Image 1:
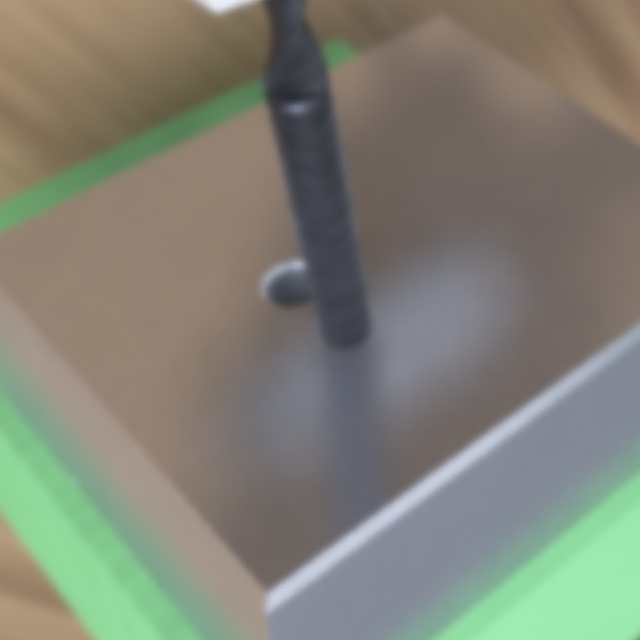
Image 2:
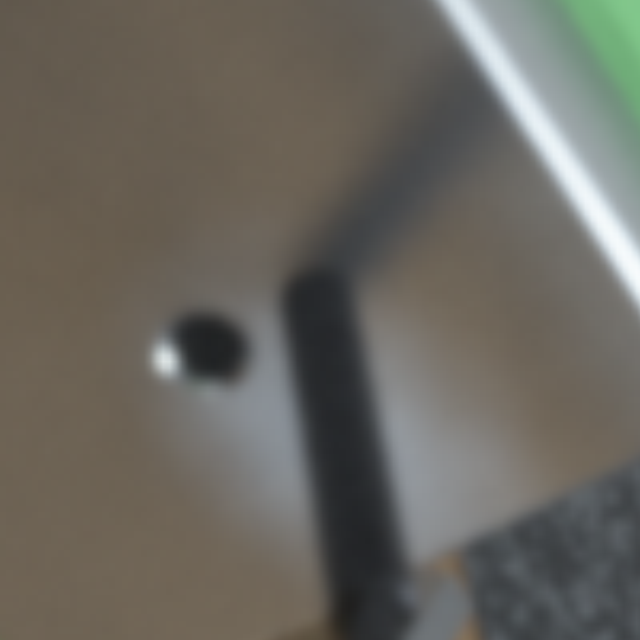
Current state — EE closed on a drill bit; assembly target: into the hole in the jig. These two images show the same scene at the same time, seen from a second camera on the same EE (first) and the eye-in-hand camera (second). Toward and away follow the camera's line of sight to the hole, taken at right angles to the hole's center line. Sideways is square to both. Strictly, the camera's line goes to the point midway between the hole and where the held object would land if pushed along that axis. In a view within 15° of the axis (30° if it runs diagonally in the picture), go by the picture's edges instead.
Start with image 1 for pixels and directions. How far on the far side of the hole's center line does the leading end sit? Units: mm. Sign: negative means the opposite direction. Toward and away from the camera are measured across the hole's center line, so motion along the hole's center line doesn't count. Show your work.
Image 1: leading end at (346, 328), hole at (293, 284)
Image 2: leading end at (317, 298), hole at (206, 351)
Let g be the gap along the axis, d the offset away from image 1's camera, and s the offset to the right in image 1
s ≈ 3.5 mm
In image 1 it looks -4.0 mm out along the axis: 0.72 g + 0.69 d - 0.01 s = -4.0
In image 2 it looks 4.5 mm across the axis (right is positive): -0.93 d - 0.37 s = 4.5
Solving: g = 0.5 mm, d = -6.2 mm
Final answer: -6.2
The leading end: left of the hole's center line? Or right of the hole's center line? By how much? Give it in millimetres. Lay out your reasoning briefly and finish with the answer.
Leading end at (346, 328), hole at (293, 284)
Gap along the axis ≈ 0.5 mm
Pushed straight in, it lands at (346, 332)
Its miss has a component of 46.3 px right
Scale that way ≈ 13.1 px/mm
Offset = 46.3 / 13.1 = 3.5 mm
Final answer: right, 3.5 mm
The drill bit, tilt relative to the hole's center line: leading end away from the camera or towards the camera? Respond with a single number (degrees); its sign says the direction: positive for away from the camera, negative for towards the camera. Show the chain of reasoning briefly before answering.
If it were straight, the drill bit would be seen about 44° from end-on
It's seen about 32° from end-on
Its back end leans 44 - 32 = 12° towards the camera, so its leading end points away from the camera
Final answer: 12
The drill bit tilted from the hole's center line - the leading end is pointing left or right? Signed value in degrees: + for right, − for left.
3
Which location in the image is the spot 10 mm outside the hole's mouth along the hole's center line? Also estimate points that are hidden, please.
(279, 189)
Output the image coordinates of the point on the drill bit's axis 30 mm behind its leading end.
(294, 72)
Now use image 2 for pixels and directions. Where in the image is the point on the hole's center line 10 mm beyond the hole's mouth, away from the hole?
(176, 447)
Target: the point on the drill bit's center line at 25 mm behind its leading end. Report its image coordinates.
(366, 568)
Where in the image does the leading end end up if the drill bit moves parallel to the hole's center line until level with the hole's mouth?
(318, 294)
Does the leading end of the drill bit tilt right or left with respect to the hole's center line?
left
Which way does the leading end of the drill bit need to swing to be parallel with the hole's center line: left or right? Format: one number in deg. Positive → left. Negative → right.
-12
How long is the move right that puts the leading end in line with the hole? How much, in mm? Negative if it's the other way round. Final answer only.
-4.7
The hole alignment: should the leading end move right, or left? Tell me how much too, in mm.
left, 4.7 mm
